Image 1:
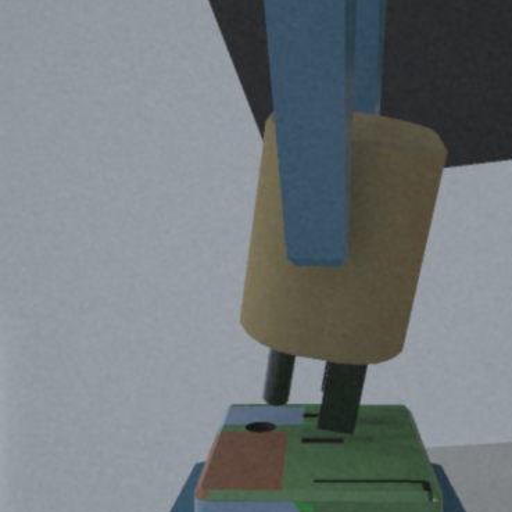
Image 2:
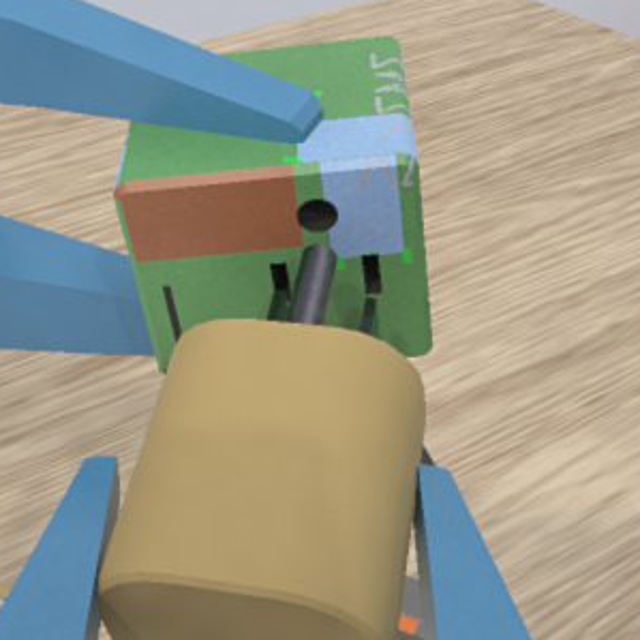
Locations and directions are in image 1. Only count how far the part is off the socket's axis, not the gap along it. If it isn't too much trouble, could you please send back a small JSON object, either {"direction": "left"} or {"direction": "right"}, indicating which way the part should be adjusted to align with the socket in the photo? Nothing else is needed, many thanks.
{"direction": "left"}
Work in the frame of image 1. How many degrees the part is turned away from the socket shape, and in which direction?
2° clockwise
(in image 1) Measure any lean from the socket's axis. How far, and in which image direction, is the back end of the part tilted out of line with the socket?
9° to the right
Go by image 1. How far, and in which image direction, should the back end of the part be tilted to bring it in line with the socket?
9° to the left
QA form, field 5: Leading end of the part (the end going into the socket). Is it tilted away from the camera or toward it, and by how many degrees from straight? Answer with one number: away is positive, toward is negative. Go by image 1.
13°
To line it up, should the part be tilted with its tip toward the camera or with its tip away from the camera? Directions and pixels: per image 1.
Tilt it 13° with its tip toward the camera.
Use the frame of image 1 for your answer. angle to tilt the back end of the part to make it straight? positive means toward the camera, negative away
-13°
